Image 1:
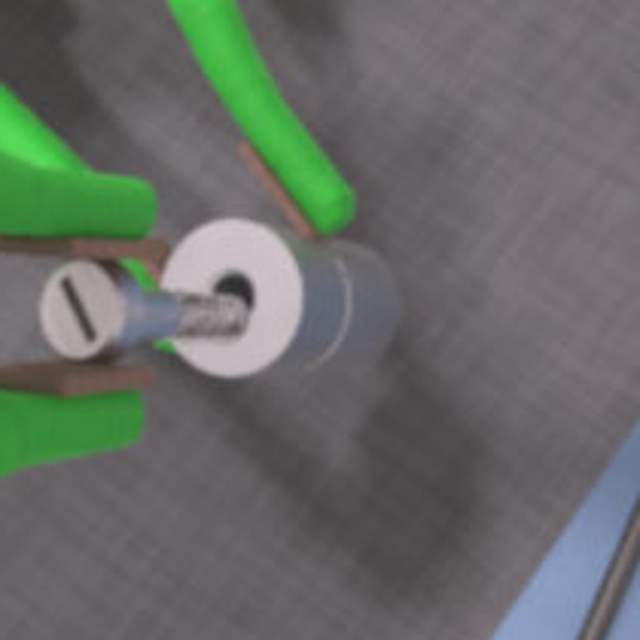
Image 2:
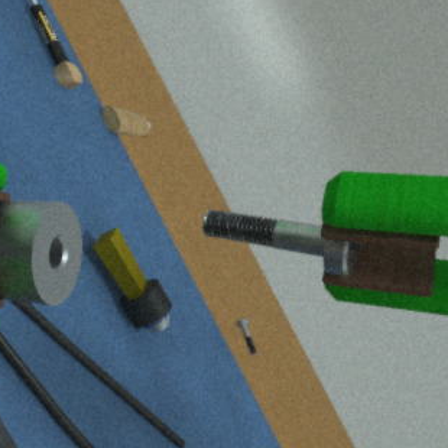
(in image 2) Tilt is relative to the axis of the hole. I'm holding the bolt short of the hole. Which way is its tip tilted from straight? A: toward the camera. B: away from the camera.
B
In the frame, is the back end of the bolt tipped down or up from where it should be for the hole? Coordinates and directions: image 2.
down
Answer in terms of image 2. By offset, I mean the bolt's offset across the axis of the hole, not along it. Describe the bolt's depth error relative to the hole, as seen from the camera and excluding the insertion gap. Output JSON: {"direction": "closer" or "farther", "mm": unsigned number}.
{"direction": "farther", "mm": 9.2}
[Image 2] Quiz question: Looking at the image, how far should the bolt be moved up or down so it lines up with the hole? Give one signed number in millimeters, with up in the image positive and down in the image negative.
-7.3 mm
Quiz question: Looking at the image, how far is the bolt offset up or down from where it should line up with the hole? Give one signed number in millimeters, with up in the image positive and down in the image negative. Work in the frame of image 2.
+7.3 mm
